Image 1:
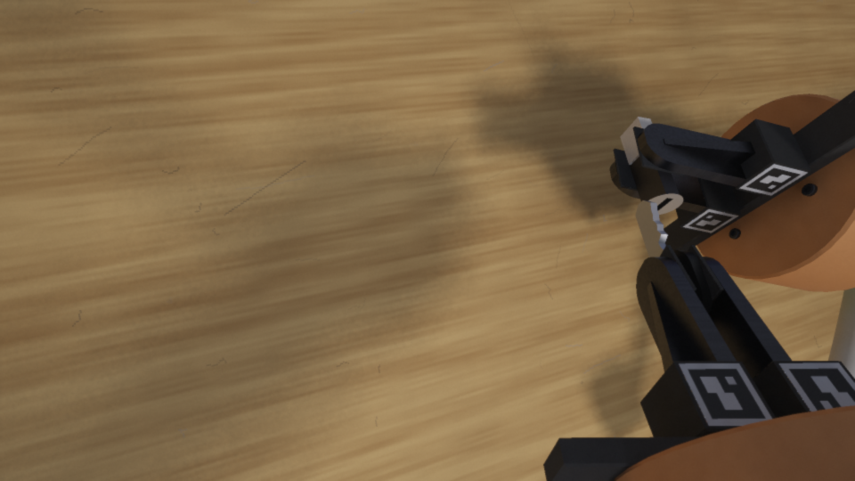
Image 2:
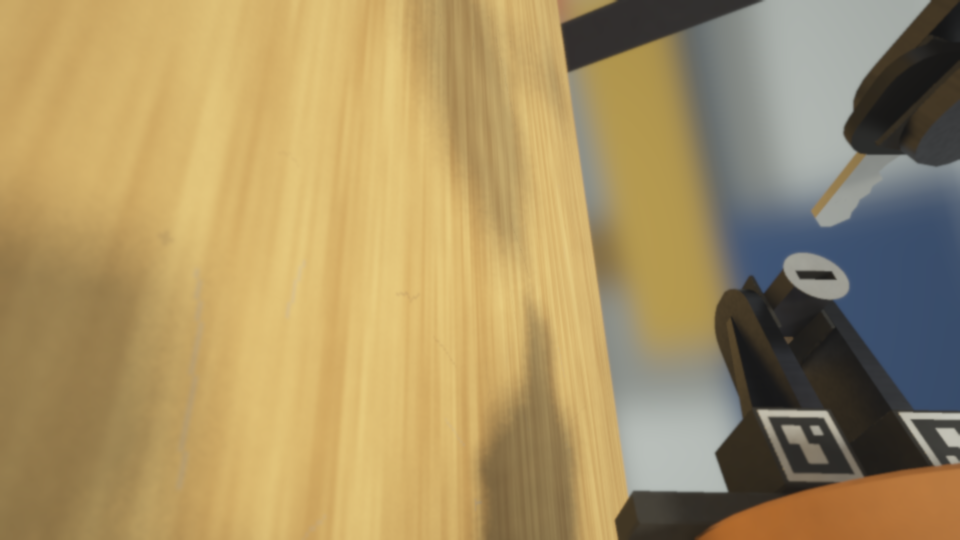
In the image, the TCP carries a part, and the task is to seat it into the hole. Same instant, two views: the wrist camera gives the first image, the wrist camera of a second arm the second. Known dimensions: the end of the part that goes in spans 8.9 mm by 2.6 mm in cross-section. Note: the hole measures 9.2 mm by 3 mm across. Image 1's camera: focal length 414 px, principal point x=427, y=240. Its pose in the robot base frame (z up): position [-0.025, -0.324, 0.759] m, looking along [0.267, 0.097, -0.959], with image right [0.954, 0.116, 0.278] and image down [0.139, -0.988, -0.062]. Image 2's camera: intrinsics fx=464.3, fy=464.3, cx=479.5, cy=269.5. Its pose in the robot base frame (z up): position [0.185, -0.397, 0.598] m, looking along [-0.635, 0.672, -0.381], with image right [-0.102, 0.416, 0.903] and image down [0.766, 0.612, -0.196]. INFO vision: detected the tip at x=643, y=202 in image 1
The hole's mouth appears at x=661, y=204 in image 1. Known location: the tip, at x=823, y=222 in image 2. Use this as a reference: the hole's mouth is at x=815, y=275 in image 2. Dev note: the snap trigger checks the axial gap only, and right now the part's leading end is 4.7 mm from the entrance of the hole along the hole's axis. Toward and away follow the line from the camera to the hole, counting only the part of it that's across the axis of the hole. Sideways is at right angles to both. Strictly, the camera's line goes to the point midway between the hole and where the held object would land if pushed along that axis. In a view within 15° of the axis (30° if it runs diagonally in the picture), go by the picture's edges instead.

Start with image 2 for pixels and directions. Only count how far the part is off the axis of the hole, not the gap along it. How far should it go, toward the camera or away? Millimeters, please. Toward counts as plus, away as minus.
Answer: +13.6 mm
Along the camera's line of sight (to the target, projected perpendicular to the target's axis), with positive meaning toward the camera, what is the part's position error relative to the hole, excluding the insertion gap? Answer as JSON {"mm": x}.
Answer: {"mm": -13.6}
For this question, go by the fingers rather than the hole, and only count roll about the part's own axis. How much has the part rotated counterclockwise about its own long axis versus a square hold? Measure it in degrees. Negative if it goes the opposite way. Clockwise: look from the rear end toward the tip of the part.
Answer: -11.2
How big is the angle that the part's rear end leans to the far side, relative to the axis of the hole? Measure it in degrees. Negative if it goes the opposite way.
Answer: -1.0
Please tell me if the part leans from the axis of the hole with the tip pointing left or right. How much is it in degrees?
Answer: left, 1.0°
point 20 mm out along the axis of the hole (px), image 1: x=677, y=249
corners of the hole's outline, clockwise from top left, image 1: x=650, y=210, x=667, y=197, x=673, y=198, x=657, y=211
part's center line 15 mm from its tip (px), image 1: x=655, y=238
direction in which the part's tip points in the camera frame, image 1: [-0.04, -0.87, 0.49]
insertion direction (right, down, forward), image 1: [-0.01, -0.87, 0.49]
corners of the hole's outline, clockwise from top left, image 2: x=794, y=270, x=831, y=270, x=837, y=280, x=799, y=279
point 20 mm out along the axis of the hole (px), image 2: x=867, y=216
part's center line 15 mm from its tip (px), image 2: x=860, y=178
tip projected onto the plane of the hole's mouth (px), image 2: x=813, y=235
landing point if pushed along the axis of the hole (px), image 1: x=640, y=192
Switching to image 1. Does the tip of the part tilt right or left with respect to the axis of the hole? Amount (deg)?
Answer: left, 1.0°
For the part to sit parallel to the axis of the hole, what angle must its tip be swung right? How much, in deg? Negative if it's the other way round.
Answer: 1.0
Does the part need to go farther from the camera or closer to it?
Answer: Farther from the camera, by 13.9 mm.
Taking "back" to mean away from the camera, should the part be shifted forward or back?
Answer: back
